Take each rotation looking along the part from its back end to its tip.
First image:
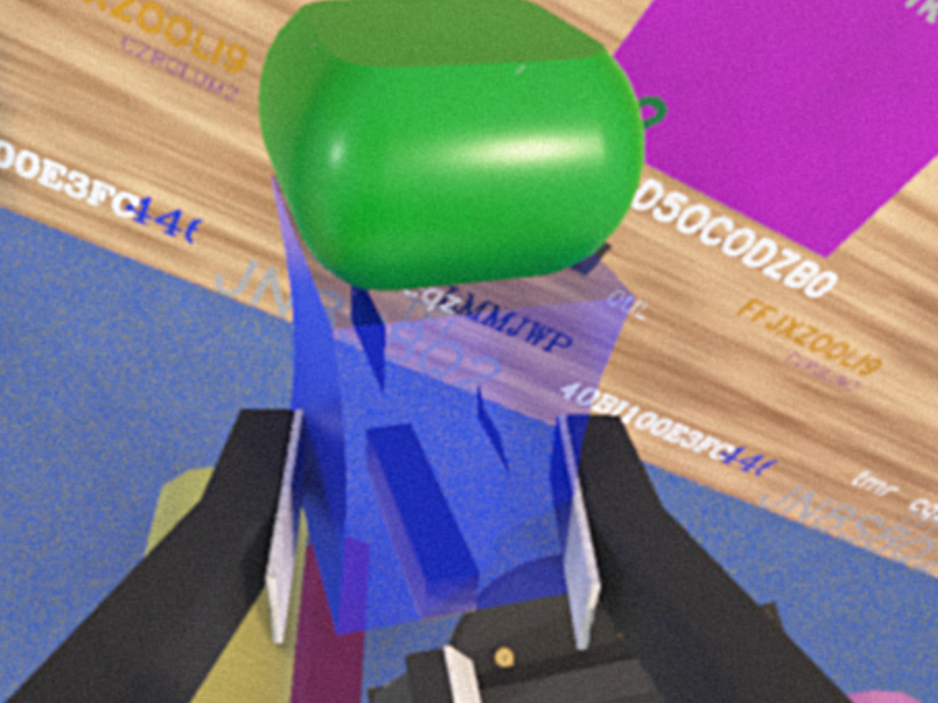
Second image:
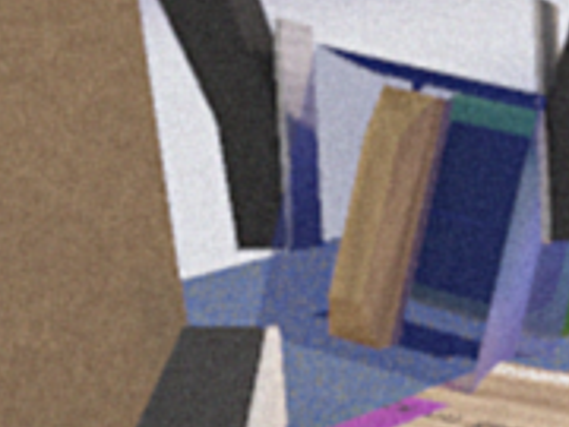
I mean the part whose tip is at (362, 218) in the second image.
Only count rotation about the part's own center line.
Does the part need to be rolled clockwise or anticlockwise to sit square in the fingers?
clockwise
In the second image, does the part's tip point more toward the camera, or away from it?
toward
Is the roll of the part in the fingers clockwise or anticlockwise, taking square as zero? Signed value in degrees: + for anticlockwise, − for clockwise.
16
